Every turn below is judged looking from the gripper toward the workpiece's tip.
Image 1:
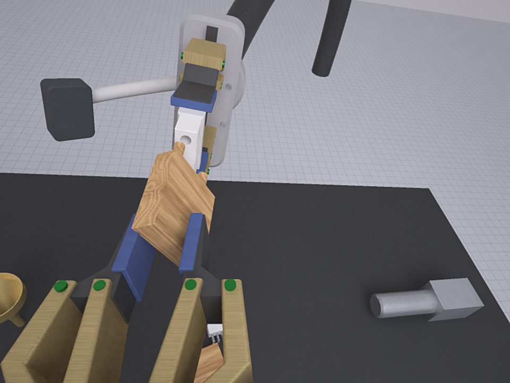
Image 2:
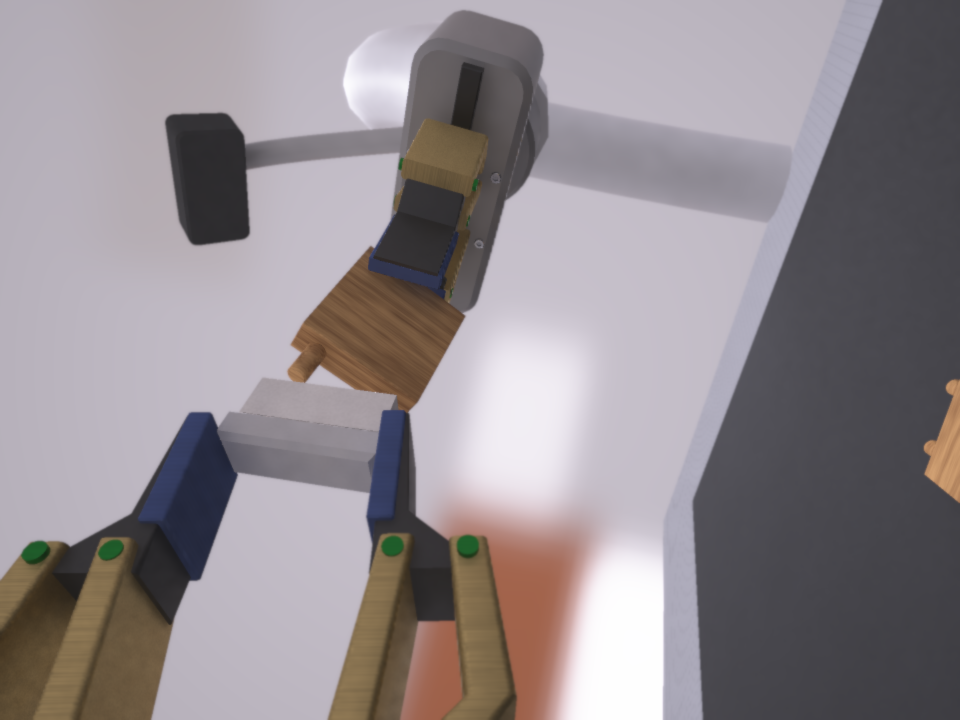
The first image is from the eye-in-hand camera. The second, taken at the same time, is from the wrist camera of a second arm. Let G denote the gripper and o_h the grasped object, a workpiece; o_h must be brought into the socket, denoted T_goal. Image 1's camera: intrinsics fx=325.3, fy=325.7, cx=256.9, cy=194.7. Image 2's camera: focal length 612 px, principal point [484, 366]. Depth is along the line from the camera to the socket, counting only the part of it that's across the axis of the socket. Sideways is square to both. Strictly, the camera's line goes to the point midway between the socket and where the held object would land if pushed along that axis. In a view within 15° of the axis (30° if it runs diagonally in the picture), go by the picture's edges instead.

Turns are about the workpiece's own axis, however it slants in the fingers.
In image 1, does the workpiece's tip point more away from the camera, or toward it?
away
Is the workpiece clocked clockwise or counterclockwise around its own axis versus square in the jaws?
counterclockwise
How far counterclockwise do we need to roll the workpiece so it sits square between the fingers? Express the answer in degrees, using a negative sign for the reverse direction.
-21
